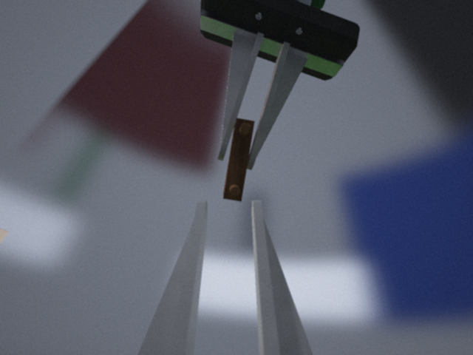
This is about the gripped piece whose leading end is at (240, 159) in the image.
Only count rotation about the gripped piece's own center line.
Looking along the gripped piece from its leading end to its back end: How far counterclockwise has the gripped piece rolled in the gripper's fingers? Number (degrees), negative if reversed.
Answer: 9
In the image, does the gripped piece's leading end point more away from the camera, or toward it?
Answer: Toward
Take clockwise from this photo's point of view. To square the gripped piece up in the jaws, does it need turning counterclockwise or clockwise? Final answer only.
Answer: Clockwise
